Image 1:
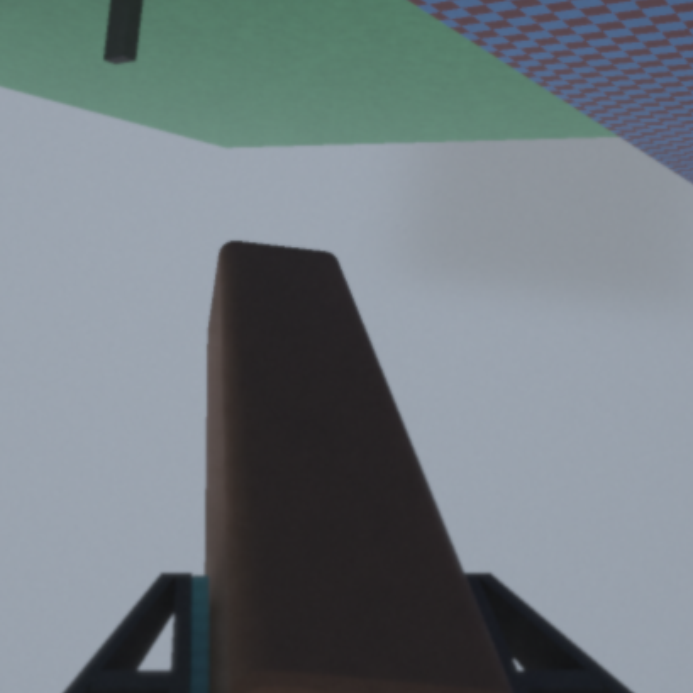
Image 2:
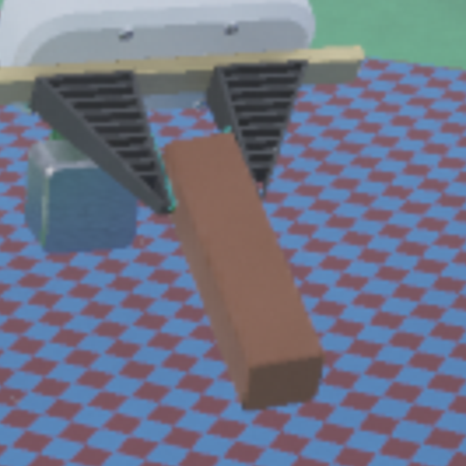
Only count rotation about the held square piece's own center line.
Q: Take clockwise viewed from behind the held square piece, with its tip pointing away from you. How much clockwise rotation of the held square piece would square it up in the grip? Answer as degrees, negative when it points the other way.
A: -7
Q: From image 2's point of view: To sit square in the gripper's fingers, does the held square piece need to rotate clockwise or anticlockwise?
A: Clockwise
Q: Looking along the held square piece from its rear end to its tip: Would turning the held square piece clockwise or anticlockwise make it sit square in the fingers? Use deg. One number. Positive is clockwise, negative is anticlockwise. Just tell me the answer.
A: -7
